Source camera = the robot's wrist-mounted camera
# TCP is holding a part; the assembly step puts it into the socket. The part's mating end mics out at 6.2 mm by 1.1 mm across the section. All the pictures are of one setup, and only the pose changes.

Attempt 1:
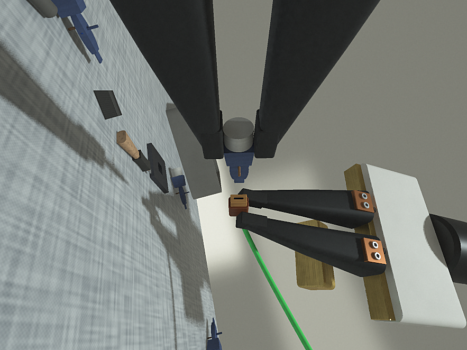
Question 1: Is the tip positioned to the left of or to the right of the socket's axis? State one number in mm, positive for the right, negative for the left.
0.1
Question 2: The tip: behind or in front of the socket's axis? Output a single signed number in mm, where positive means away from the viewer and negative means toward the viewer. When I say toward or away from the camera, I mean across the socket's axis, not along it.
2.2
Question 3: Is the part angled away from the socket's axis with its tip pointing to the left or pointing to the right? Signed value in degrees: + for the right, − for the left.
1.3

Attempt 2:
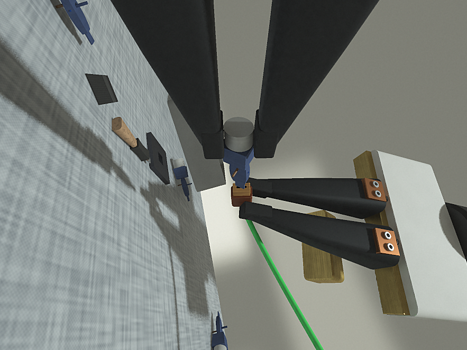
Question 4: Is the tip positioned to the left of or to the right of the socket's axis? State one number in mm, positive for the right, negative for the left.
-0.9
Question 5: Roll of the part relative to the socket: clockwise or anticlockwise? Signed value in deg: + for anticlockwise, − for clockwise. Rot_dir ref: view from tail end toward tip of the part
-30.1
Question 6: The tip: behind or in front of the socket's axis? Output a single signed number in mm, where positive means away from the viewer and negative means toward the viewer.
-3.1
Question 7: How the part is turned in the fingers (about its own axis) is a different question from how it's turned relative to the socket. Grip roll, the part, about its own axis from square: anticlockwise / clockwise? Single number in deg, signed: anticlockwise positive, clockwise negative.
-30.3
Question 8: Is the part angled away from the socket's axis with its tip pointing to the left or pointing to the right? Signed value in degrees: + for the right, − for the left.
0.1

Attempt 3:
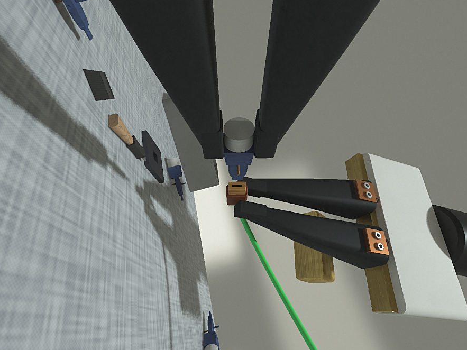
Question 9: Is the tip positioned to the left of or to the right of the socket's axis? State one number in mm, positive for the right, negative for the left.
0.0
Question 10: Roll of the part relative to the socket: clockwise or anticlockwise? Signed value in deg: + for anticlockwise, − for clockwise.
0.0
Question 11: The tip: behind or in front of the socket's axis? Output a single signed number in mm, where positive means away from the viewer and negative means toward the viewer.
0.1
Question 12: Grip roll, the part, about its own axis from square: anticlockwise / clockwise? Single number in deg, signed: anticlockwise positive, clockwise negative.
0.0
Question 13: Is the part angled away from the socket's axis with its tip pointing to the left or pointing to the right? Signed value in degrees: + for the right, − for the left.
0.2

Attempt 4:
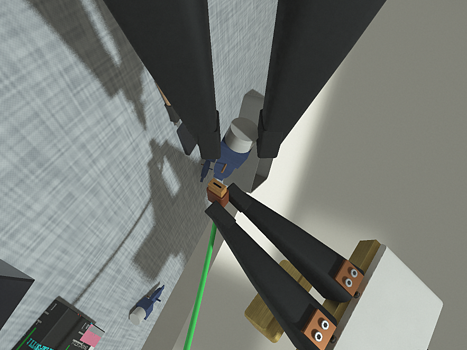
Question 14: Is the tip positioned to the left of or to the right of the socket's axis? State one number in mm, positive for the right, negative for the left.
0.7
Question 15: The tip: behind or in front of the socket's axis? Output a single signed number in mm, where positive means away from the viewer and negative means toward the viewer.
-1.5
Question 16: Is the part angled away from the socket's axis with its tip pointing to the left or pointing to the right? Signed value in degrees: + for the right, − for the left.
-15.6

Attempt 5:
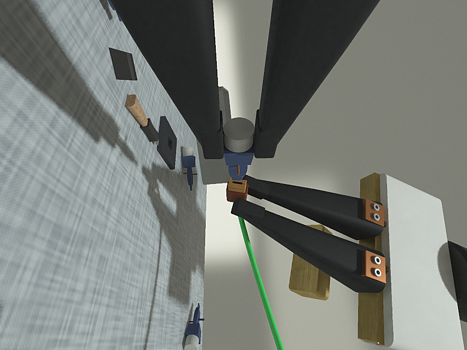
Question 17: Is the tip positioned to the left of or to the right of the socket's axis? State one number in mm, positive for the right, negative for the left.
-0.2
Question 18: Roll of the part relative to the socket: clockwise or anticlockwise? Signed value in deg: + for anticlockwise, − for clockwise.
11.9
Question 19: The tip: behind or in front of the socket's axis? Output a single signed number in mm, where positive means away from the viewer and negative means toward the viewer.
-1.3
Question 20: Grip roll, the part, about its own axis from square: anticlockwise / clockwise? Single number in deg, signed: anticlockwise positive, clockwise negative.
0.8
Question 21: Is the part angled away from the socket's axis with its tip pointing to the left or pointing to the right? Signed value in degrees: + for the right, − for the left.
0.0

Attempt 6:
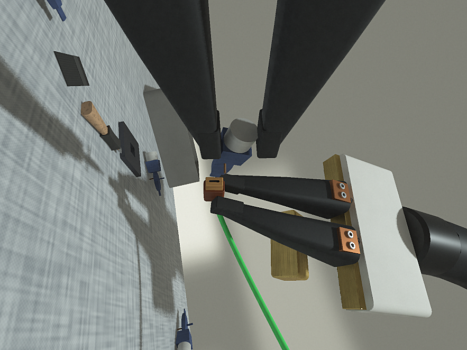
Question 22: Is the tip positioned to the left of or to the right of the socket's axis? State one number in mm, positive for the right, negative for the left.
0.0
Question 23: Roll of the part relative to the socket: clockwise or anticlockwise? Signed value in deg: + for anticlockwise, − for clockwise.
0.0
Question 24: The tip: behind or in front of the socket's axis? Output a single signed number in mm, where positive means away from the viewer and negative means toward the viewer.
0.0
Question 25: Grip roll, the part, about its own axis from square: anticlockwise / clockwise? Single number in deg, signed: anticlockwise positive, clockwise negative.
-0.4
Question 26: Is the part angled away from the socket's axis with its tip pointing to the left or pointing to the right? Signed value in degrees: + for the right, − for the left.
-14.8

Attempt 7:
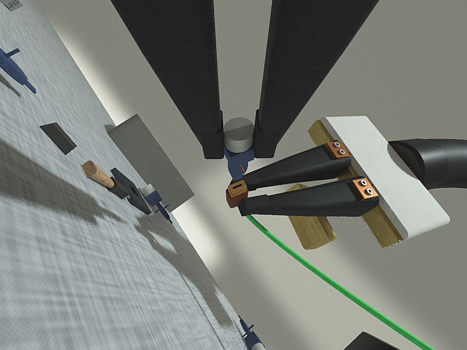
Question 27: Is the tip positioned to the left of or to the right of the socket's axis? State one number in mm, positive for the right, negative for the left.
0.0
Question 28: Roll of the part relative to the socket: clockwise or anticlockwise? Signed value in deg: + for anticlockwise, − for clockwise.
0.0
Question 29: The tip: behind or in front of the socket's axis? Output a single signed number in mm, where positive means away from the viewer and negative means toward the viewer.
0.0
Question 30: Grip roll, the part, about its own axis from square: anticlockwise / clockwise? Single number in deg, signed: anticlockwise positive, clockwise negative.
23.3
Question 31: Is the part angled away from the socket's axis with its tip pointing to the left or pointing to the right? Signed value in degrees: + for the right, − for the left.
0.1

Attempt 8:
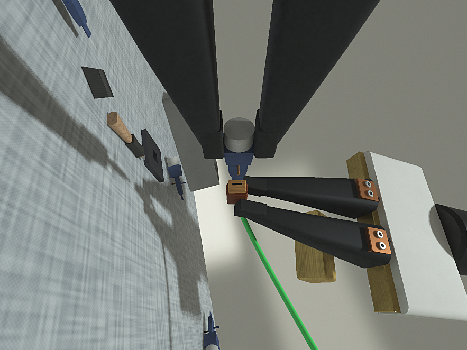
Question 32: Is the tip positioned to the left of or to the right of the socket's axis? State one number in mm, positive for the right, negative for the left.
0.0
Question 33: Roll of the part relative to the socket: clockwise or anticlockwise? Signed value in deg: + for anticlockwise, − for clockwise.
0.0
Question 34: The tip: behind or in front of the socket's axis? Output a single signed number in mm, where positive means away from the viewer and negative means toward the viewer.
0.0
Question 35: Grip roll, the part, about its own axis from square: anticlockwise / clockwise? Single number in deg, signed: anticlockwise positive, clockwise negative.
0.0
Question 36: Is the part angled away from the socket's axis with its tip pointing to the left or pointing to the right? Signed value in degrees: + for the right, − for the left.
0.0
